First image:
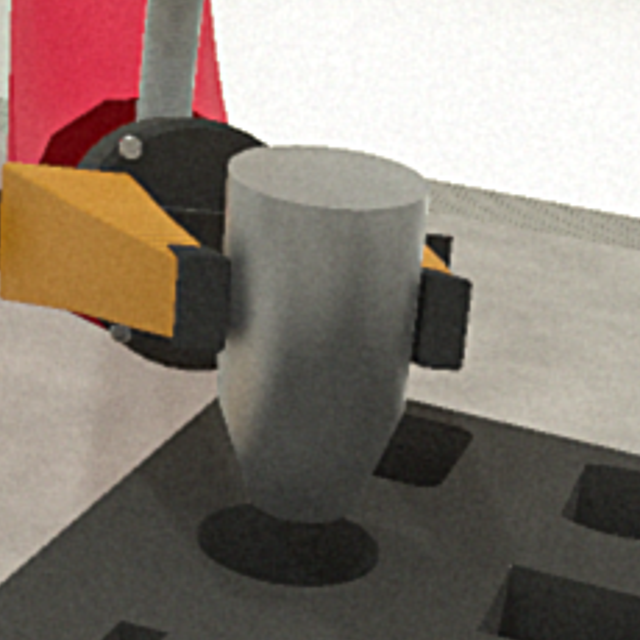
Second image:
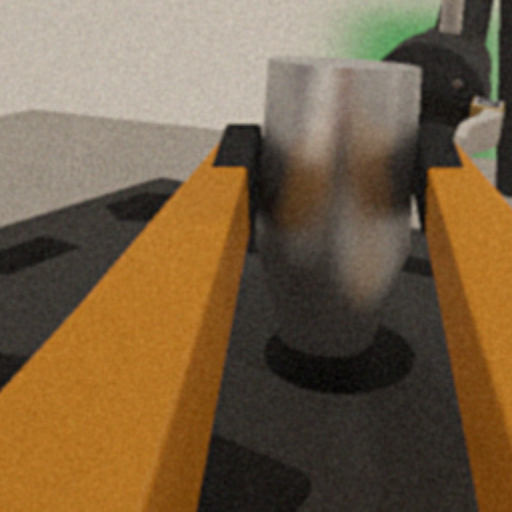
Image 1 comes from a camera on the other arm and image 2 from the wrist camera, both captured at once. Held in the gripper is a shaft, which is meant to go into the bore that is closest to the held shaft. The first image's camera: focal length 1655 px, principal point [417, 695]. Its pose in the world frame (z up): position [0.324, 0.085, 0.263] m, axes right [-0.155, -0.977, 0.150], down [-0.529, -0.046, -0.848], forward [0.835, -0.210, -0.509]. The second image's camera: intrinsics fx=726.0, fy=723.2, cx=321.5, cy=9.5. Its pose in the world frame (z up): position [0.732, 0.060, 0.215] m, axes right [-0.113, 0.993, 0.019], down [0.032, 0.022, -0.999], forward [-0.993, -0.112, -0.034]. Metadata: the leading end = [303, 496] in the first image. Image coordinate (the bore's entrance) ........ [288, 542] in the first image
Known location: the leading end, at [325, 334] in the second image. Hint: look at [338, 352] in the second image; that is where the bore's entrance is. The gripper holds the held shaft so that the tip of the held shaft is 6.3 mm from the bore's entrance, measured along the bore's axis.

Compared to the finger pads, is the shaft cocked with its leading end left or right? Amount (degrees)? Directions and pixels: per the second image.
left, 4°
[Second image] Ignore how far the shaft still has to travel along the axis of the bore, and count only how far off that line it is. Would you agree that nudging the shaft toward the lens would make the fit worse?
Yes
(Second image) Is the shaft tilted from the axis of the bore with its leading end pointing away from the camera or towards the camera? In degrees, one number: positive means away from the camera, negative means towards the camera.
-3
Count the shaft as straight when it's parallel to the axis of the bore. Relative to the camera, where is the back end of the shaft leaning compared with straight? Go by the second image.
Away from the camera
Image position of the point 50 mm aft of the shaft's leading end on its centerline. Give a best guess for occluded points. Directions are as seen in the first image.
[326, 213]
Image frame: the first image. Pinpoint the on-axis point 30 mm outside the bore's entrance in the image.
[308, 378]
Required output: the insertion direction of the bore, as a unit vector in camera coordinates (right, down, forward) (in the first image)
[-0.15, 0.85, 0.51]
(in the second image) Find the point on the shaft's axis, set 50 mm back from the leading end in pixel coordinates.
[342, 91]
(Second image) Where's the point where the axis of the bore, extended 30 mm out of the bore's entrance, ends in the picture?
[341, 212]
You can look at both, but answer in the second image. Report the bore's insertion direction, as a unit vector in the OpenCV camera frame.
[-0.02, 1.00, 0.03]
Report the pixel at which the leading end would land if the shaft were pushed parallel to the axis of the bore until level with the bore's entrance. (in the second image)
[325, 364]
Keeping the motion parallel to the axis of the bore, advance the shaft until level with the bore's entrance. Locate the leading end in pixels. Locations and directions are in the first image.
[298, 529]
